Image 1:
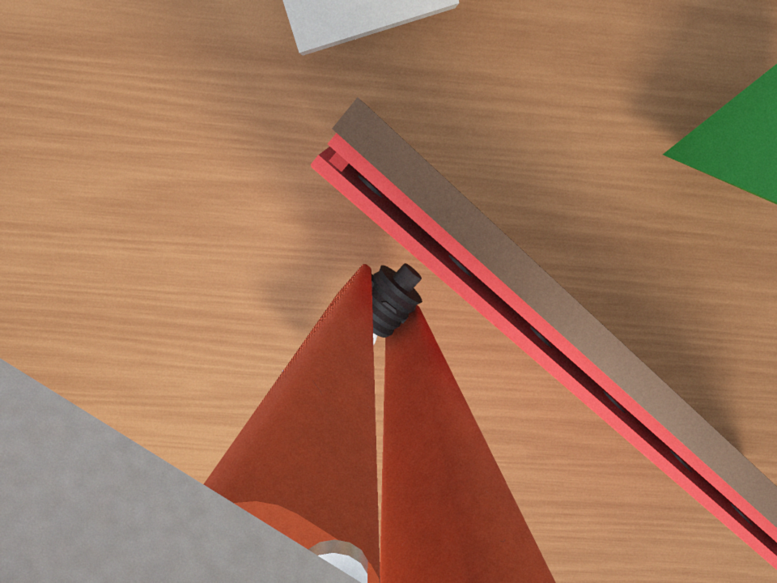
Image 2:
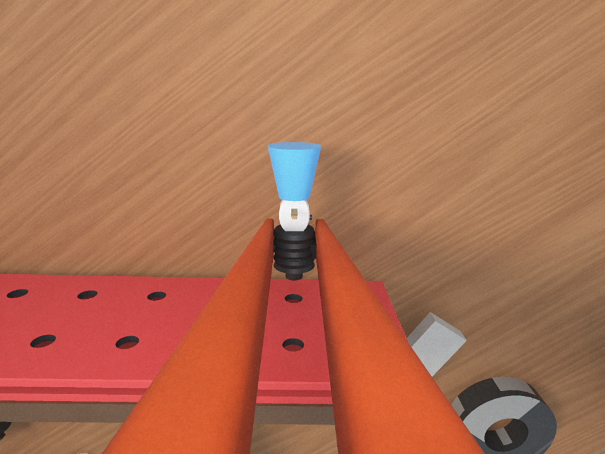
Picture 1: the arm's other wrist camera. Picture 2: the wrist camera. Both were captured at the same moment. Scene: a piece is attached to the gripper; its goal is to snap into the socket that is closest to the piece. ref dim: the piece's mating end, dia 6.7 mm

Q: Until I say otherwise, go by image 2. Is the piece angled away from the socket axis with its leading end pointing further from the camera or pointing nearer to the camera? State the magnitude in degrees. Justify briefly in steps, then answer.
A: If it were straight, the piece would be seen about 63° from end-on
It's seen about 64° from end-on
Its tail end leans 64 - 63 = 1° further from the camera, so its leading end points nearer to the camera
Answer: nearer, 1 degree

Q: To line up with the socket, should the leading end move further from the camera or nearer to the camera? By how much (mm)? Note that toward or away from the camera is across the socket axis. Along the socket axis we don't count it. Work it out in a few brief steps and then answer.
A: Image 2: leading end at (294, 276), socket at (293, 298)
Image 1: leading end at (413, 270), socket at (437, 243)
Let g be the gap along the axis, d the offset away from image 2's camera, and s the offset to the right in image 2
s ≈ 0.0 mm
In image 2 it looks 8.1 mm out along the axis: 0.87 g + 0.5 d = 8.1
In image 1 it looks 10.3 mm out along the axis: 1.0 g - 0.1 d + 0.02 s = 10.3
Solving: g = 10.2 mm, d = -1.5 mm
Answer: further, 1.5 mm

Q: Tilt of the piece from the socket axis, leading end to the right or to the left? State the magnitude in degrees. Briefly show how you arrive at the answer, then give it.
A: Leading end at (294, 276)
30 mm back along its center line: (294, 201)
If it were straight, that would be at (296, 201)
The difference has a component of 1.7 px to the left
At about 2.8 px/mm, that's 1.7 / 2.8 = 0.6 mm
Its tail end leans asin(0.6 / 30) = 1° that way, so its leading end points to the right
Answer: right, 1 degree
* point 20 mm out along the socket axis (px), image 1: (390, 294)
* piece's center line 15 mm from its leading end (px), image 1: (378, 308)
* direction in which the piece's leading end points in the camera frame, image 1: [0.65, -0.72, -0.24]
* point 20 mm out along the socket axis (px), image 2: (294, 251)
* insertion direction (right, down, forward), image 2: [-0.03, 0.94, 0.34]
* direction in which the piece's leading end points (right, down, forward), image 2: [-0.01, 0.94, 0.33]
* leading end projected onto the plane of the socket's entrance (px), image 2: (293, 300)
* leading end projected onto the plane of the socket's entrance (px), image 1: (438, 244)
